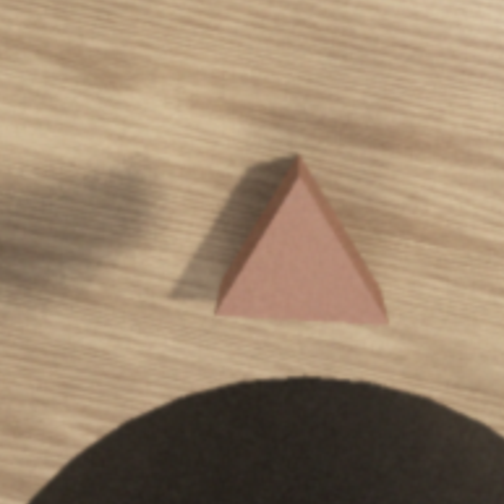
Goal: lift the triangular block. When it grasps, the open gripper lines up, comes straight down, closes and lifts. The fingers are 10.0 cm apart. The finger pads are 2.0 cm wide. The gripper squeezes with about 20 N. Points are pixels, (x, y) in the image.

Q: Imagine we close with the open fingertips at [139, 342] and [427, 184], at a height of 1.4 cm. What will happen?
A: It's held firmly, and lifts cleanly.
